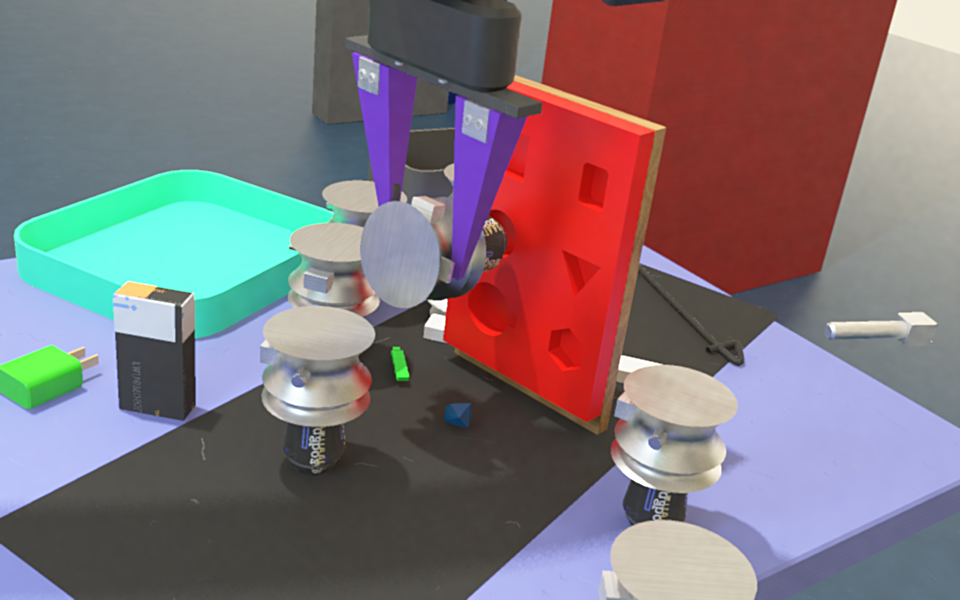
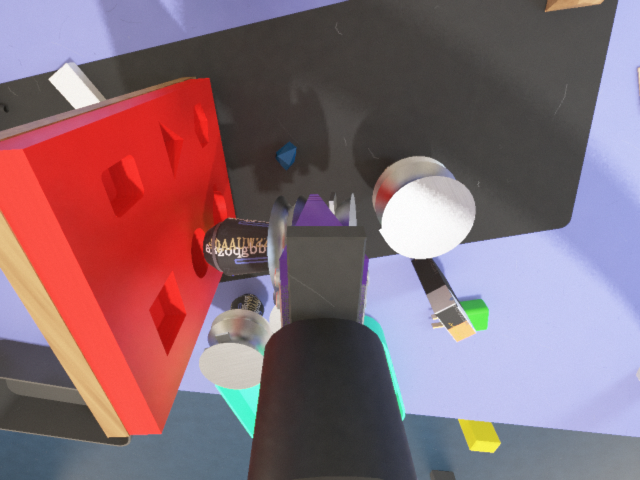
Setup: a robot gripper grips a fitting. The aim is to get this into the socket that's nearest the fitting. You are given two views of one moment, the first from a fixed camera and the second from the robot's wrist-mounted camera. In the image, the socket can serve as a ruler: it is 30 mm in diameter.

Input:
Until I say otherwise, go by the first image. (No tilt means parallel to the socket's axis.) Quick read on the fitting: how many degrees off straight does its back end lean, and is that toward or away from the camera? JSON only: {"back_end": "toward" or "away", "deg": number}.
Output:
{"back_end": "toward", "deg": 8}
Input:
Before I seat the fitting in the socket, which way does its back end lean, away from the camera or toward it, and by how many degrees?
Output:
Toward the camera, by 8 degrees.
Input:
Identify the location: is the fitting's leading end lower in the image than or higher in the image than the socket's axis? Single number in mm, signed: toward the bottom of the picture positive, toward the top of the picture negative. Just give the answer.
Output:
3
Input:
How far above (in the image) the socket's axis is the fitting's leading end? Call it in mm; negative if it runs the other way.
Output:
-3
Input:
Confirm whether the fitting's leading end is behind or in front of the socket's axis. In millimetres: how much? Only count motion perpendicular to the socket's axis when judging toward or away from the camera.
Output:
1 mm in front
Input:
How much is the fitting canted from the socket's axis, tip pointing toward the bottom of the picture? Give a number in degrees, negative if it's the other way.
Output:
6
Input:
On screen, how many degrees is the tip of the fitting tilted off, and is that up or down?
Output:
6°, down
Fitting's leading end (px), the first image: [493, 241]
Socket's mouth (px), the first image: [497, 233]
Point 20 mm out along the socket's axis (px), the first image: [475, 240]
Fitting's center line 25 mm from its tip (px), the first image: [467, 244]
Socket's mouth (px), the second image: [200, 253]
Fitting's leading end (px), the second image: [211, 246]
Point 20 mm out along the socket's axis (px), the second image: [233, 251]
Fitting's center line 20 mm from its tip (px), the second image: [243, 246]
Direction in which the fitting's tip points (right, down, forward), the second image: [-0.98, 0.00, 0.20]
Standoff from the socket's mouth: 7 mm
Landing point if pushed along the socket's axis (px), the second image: [200, 247]
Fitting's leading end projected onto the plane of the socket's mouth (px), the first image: [500, 238]
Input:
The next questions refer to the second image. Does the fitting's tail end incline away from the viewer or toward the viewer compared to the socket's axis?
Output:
Toward
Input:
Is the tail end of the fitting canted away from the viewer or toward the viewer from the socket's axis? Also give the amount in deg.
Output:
10° toward
